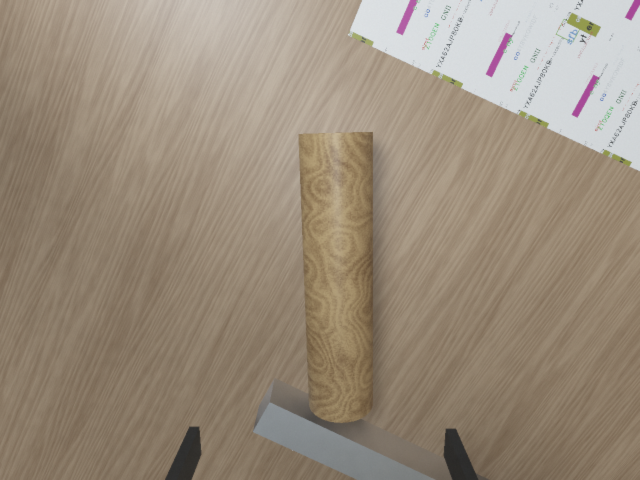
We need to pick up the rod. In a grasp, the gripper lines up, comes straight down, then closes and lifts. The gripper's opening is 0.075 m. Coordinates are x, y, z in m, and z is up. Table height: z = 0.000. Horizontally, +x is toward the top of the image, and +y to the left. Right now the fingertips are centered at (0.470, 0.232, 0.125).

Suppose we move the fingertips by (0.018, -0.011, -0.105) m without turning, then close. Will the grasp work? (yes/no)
yes

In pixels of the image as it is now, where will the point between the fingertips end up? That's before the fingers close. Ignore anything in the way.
(343, 275)

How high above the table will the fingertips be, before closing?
0.020 m

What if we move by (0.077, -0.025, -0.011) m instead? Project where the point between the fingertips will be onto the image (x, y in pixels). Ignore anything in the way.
(410, 186)

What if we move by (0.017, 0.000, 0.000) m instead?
(322, 389)

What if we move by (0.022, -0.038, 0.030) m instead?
(488, 448)

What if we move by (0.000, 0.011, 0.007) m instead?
(284, 456)
